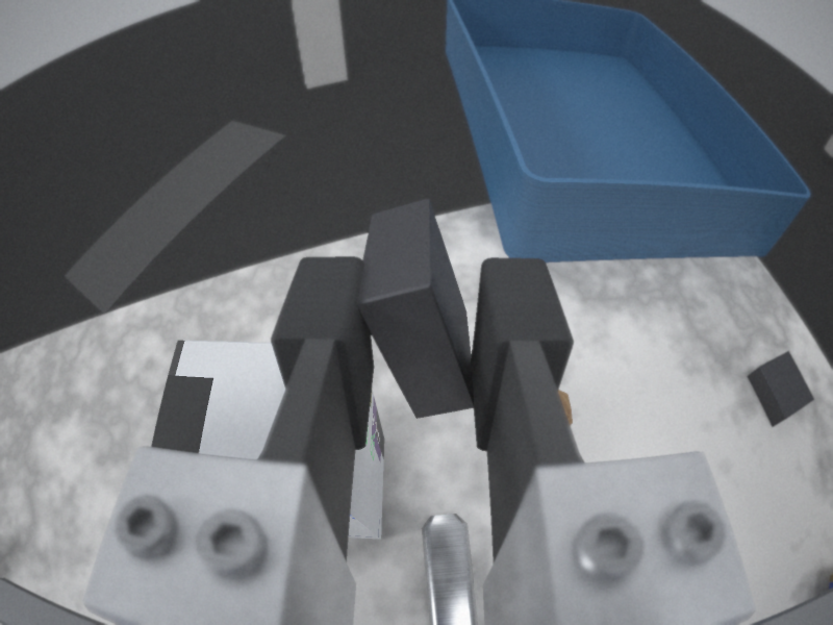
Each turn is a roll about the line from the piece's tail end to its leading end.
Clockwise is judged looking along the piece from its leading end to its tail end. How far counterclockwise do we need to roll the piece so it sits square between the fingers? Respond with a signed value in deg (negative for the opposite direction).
18

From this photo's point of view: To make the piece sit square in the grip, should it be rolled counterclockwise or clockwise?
clockwise
